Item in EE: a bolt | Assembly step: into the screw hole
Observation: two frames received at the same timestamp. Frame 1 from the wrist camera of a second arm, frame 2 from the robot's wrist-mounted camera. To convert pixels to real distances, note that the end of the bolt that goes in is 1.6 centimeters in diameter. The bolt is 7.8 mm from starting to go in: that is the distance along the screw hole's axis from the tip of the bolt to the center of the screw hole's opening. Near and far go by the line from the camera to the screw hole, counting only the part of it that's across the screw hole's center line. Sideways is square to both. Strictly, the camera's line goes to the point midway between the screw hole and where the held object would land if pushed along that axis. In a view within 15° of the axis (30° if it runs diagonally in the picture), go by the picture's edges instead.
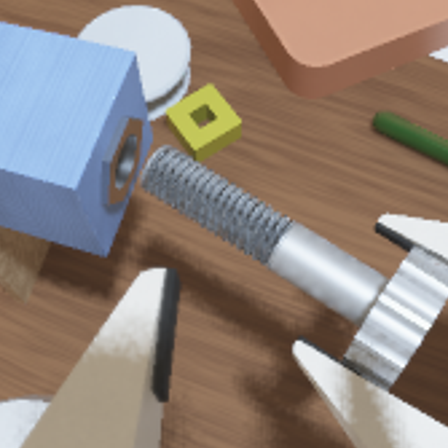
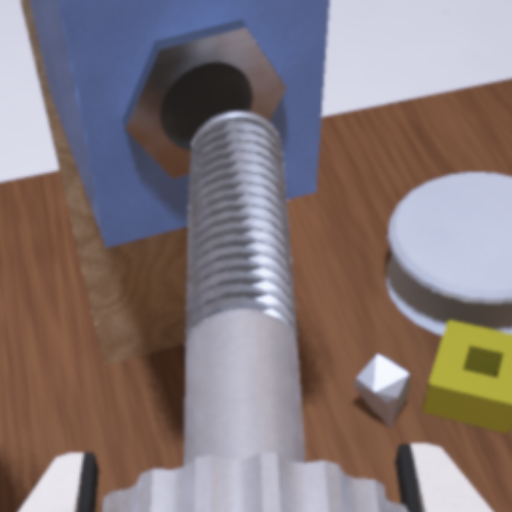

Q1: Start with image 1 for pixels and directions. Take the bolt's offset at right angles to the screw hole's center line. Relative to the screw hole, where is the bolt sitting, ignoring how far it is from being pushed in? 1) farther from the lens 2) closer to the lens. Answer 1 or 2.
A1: 1
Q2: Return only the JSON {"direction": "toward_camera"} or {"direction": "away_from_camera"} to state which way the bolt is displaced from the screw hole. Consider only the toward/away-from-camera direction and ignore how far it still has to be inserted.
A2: {"direction": "away_from_camera"}
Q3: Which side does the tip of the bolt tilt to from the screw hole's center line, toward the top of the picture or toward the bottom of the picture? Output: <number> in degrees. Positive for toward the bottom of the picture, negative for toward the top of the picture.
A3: -15
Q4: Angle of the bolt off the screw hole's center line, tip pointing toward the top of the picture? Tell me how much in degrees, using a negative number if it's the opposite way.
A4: +15
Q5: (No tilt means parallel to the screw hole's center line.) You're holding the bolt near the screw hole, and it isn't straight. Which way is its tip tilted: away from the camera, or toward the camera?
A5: away
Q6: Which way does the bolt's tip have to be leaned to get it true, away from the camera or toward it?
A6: Toward
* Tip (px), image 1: (155, 166)
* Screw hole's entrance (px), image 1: (126, 161)
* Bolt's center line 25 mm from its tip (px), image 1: (225, 209)
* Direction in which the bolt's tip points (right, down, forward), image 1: [-0.83, -0.53, 0.18]
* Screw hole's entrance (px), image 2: (206, 108)
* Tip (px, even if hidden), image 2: (235, 150)
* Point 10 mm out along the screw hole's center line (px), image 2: (225, 142)
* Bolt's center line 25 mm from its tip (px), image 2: (238, 251)
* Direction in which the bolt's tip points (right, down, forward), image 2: [0.03, -0.82, 0.57]
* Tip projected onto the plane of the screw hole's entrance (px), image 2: (221, 124)
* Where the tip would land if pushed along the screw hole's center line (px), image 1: (130, 159)
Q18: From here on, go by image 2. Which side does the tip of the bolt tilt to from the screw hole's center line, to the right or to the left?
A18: Right
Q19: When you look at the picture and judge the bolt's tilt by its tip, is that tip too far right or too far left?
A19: The tip is too far right.
